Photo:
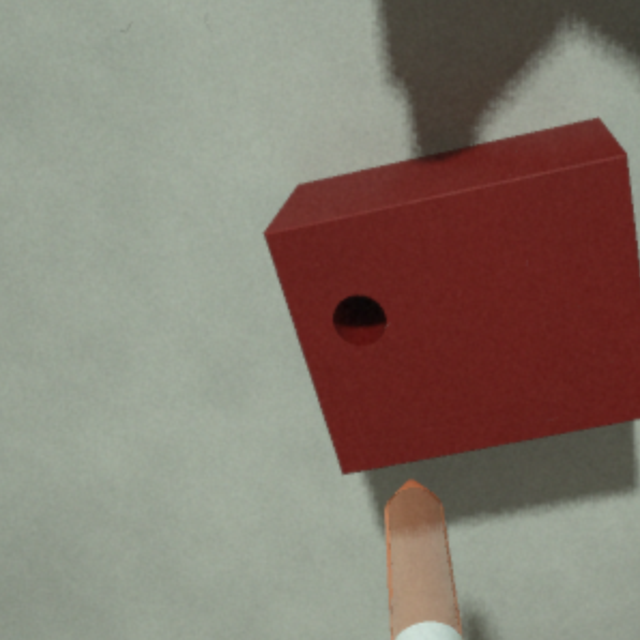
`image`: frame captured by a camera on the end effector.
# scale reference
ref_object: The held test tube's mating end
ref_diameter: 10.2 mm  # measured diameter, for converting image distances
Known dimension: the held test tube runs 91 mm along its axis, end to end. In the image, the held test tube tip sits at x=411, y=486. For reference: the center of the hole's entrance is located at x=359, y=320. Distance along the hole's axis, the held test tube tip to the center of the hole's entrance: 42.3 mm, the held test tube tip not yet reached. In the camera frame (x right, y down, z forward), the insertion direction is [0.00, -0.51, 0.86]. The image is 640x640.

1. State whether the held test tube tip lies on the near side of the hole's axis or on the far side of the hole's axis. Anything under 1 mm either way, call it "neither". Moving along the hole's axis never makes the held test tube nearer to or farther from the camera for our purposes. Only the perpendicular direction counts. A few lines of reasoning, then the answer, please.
Tip at x=411, y=486, hole at x=359, y=320
Gap along the axis ≈ 42.3 mm
Pushed straight in, it lands at x=421, y=388
Its miss has a component of 54.2 px to the far side
Scale that way ≈ 4.3 px/mm
Offset = 54.2 / 4.3 = 12.6 mm
Final answer: far side
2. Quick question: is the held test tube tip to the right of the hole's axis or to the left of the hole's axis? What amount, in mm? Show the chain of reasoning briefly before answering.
Tip at x=411, y=486, hole at x=359, y=320
Gap along the axis ≈ 42.3 mm
Pushed straight in, it lands at x=421, y=388
Its miss has a component of 73.1 px right
Scale that way ≈ 4.66 px/mm
Offset = 73.1 / 4.66 = 15.7 mm
Final answer: 15.7 mm right
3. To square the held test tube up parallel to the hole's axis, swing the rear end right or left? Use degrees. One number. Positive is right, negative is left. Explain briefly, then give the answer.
Tip at x=411, y=486
30 mm back along its center line: x=421, y=585
If it were straight, that would be at x=400, y=585
The difference has a component of 20.0 px right
At about 6.54 px/mm, that's 20.0 / 6.54 = 3.1 mm
Its rear end leans asin(3.1 / 30) = 6° that way, so its tip points left
Final answer: -6
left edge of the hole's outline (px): x=333, y=315
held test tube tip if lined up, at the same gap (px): x=334, y=407
